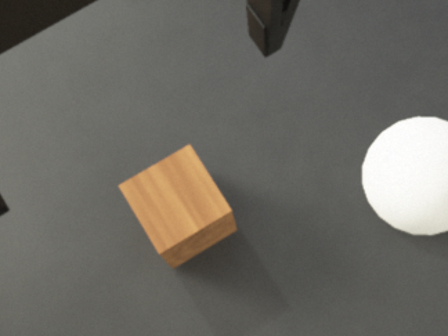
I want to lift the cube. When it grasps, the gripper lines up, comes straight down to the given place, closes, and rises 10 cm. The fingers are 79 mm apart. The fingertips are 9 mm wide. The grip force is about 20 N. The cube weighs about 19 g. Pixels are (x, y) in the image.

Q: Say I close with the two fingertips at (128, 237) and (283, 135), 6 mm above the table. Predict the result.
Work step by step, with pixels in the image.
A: Way in: clear.
The fingers overlap it by 26 mm from their tips.
Width at the pads: 31 mm
Once gripped, the pads press on it head-on.
Weight: about 19 g
Center of mass: (181, 208), 5 mm horizontally from the middle of where it's gripped
The pads can hold that.
Answer: It's held firmly, and lifts cleanly.
